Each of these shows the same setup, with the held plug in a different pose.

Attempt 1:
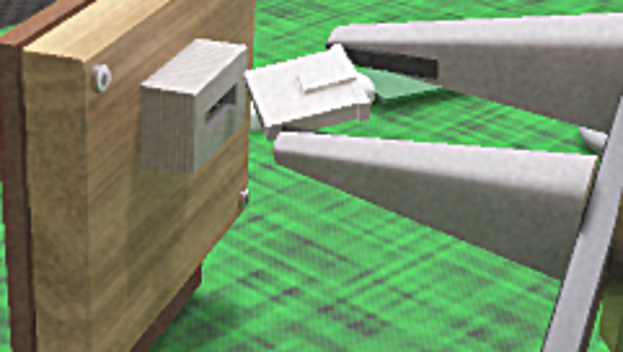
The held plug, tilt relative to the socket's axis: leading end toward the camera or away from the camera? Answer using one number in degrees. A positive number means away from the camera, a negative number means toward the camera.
-26
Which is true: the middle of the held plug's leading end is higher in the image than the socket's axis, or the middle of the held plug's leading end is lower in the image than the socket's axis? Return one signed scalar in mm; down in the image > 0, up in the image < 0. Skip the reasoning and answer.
-1.5
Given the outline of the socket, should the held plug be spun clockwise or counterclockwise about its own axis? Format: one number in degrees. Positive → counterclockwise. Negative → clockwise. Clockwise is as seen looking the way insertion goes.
-22

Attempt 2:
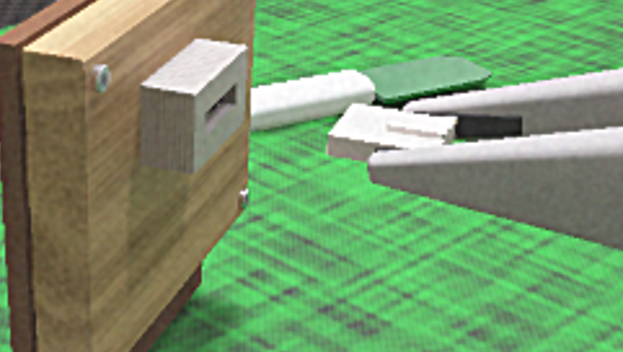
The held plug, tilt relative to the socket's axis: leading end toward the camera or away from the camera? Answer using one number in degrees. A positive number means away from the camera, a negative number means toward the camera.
0
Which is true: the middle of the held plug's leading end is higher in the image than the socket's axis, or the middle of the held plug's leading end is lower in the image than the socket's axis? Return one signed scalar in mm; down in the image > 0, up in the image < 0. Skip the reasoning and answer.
0.0
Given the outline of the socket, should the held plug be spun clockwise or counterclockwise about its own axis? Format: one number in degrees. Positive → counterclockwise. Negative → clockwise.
0

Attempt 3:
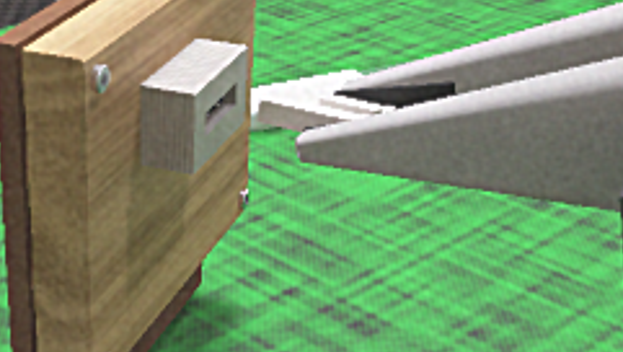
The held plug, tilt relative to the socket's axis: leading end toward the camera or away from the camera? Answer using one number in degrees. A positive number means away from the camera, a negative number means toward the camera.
8
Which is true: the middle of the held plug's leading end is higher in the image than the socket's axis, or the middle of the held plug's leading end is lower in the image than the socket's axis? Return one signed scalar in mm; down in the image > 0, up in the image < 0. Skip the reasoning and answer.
-2.7
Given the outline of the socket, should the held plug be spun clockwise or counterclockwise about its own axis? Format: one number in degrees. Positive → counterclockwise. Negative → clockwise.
11
